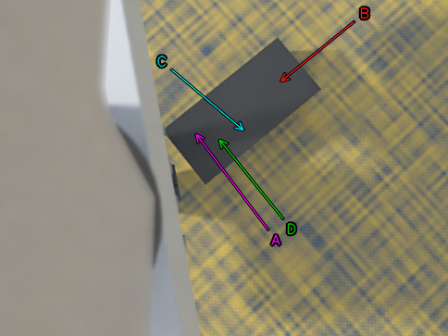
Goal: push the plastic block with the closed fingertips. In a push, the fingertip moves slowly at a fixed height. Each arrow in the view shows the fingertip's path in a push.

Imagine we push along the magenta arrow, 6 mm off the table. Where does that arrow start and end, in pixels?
From (268, 229) to (196, 134)

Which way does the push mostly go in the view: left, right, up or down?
up

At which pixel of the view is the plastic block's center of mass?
(241, 112)

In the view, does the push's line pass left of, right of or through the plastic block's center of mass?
Left of it

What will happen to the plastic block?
It slides, and turns clockwise by about 50° (seen from above).
